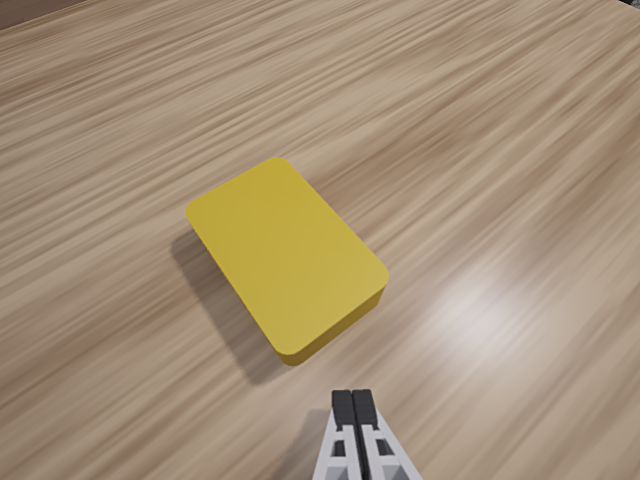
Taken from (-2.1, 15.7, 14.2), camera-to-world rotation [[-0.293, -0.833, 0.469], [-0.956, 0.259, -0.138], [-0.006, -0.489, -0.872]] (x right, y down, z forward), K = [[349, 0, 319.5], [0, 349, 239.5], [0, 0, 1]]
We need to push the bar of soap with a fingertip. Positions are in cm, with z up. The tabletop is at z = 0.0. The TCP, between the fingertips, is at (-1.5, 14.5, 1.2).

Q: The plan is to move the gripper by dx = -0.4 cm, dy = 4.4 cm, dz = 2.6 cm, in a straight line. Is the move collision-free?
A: Yes.

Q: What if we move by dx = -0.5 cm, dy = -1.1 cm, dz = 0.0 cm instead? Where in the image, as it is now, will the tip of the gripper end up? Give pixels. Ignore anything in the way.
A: (387, 408)
